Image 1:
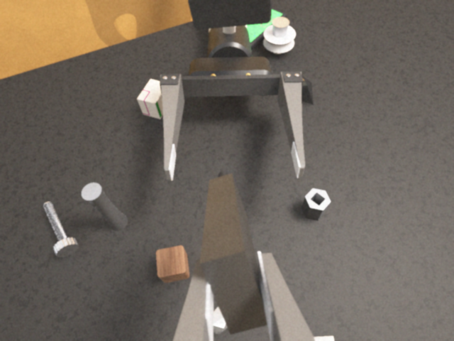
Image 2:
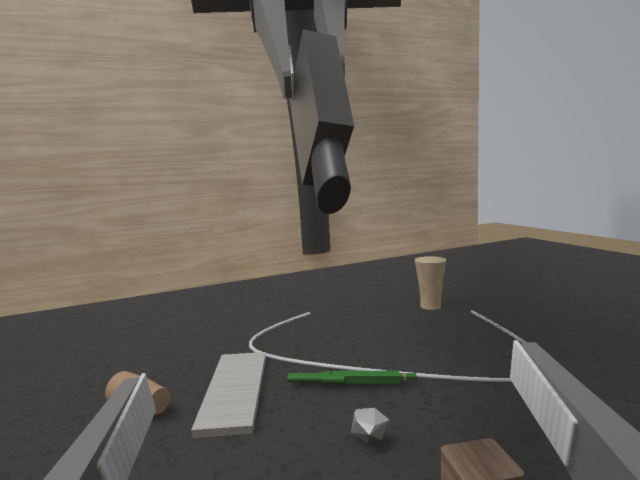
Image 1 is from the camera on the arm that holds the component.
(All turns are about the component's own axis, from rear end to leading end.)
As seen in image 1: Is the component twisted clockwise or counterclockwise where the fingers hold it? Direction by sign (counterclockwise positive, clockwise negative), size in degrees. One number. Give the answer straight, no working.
13
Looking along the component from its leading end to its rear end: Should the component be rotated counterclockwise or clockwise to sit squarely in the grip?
Counterclockwise
